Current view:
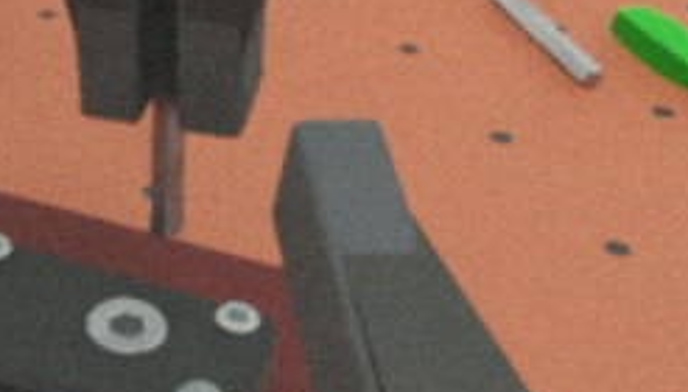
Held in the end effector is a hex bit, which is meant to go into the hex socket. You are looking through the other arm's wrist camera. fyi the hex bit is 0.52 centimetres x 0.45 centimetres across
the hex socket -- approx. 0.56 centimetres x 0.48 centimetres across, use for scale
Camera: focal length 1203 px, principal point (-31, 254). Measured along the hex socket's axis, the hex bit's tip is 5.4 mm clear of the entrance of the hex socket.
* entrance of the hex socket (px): (127, 322)
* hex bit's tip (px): (166, 229)
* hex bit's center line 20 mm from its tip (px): (170, 107)
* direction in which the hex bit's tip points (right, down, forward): [0.07, 0.82, 0.56]
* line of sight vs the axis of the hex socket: 48.0 degrees
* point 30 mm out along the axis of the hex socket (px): (142, 143)
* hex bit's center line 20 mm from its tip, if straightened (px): (179, 112)
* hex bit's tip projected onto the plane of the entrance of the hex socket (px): (163, 258)

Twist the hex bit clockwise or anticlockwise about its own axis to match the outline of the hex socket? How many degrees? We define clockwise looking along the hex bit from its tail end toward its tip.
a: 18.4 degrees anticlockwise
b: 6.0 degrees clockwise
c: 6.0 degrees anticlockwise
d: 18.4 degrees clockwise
a

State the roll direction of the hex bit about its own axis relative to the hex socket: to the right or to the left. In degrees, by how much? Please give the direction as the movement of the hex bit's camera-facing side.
18.4 degrees left

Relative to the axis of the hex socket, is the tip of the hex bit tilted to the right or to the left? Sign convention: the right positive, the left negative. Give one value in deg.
3.7

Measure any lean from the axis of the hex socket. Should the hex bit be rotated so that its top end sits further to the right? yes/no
yes

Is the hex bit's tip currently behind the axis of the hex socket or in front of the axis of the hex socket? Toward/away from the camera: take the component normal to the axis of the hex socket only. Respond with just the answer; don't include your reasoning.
behind

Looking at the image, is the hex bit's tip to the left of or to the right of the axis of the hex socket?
right

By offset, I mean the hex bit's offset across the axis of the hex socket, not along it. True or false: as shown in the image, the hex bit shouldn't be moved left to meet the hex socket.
False

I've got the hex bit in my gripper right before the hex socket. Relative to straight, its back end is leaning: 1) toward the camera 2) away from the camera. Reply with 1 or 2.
2
